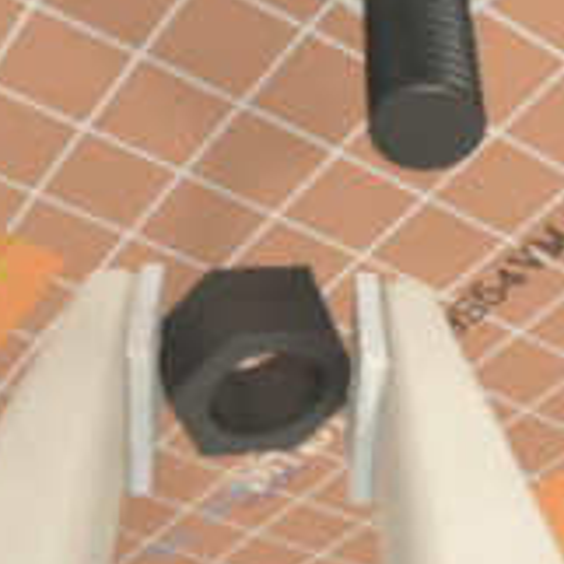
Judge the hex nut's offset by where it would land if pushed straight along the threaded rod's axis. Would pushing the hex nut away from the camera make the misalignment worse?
Yes
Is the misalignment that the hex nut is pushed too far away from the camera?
Yes
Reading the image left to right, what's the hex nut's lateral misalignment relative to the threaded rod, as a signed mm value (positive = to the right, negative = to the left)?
-16.1 mm
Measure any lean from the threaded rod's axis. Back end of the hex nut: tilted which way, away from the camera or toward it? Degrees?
Toward the camera, 4°
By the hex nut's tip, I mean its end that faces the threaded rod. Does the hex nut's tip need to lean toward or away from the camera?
It needs to lean toward the camera.
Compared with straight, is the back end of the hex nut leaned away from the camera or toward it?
Toward the camera
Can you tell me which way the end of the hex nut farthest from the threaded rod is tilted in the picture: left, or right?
Right
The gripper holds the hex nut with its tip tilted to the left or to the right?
The tip is tilted to the left.
